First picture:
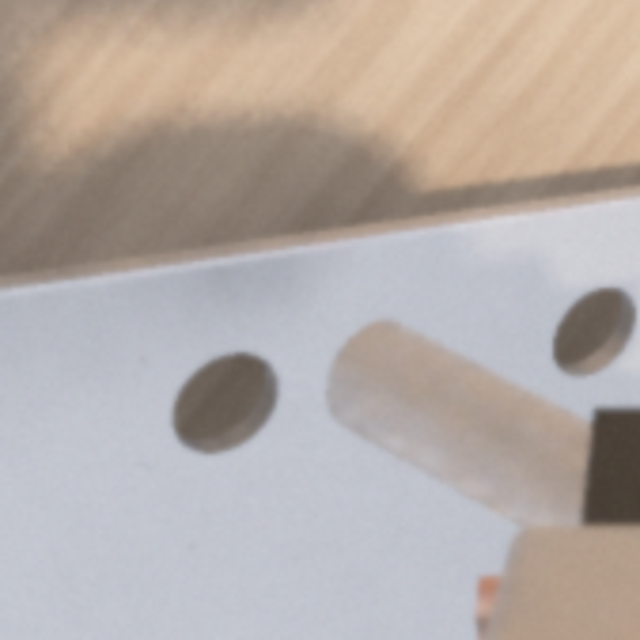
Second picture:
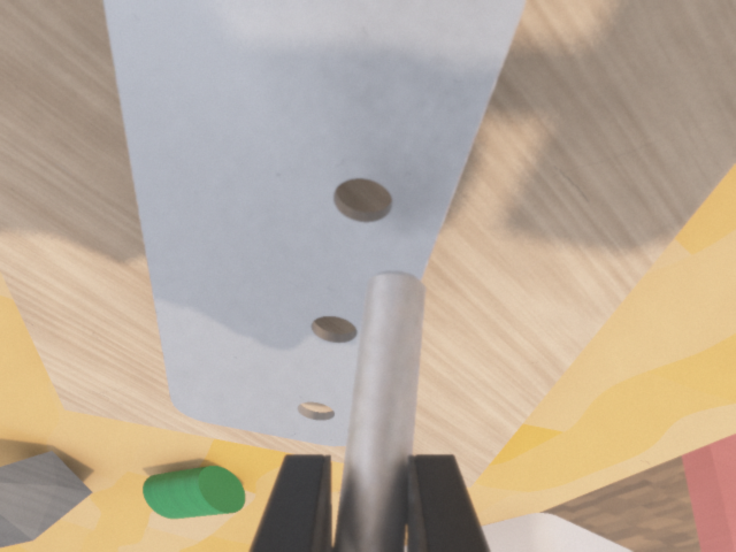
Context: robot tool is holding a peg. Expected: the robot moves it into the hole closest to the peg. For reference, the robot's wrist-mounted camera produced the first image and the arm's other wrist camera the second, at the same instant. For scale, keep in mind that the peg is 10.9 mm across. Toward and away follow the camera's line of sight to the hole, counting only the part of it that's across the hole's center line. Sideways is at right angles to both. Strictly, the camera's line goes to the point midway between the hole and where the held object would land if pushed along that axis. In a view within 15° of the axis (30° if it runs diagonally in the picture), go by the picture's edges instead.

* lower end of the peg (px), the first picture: (360, 368)
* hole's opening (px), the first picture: (226, 403)
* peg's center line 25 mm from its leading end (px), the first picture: (566, 480)
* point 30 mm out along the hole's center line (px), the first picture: (387, 576)
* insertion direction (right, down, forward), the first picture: [-0.61, -0.48, 0.63]
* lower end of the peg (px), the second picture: (396, 280)
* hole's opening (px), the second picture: (362, 201)
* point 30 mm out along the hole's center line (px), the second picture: (337, 334)
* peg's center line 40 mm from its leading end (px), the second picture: (372, 513)
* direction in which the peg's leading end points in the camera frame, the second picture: [0.11, -0.90, 0.43]
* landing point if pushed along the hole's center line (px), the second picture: (402, 235)
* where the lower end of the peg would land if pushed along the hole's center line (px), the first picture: (299, 310)
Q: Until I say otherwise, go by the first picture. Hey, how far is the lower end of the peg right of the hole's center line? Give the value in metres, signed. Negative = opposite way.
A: 0.0111
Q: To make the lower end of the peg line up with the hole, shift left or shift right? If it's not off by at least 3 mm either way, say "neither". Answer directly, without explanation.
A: left
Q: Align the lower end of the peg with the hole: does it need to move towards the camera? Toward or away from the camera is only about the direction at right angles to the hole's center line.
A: no
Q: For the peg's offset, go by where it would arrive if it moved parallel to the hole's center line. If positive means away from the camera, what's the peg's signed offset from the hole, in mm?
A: -2.2 mm
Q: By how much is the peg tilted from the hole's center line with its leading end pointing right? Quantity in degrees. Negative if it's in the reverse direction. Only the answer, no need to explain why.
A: -13
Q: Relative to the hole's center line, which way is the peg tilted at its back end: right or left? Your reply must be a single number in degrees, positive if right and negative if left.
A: 13
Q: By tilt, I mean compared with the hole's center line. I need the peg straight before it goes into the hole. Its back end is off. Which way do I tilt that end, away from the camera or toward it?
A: Toward the camera.
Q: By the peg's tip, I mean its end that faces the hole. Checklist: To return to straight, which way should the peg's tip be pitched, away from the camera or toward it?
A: The tip should be pitched 7° away from the camera.
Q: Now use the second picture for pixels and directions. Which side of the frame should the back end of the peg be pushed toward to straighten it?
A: Left
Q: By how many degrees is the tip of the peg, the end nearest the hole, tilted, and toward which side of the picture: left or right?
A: 2° to the left
